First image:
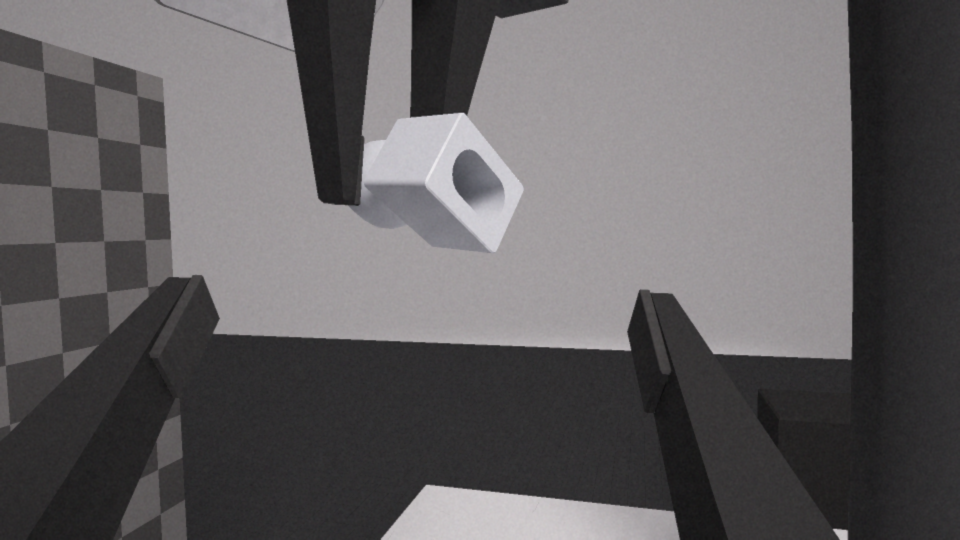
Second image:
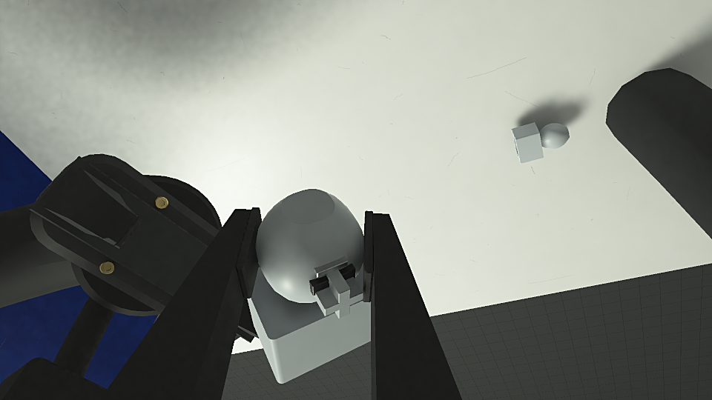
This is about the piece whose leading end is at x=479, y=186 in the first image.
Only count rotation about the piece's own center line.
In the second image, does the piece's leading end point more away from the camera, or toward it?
Away

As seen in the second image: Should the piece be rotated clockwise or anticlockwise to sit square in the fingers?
Clockwise

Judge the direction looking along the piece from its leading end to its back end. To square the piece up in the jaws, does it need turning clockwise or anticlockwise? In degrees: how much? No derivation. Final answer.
Anticlockwise, 30 deg
